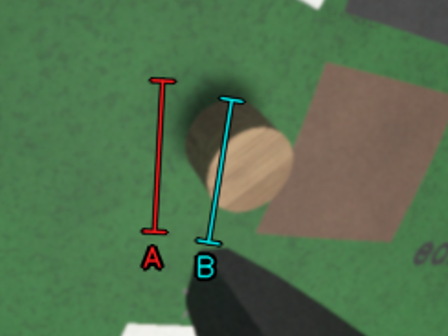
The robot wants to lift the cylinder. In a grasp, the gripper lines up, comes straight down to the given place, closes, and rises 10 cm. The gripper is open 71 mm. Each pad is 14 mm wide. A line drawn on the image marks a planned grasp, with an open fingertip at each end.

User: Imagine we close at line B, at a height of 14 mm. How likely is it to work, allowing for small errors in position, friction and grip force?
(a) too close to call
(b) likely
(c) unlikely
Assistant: b
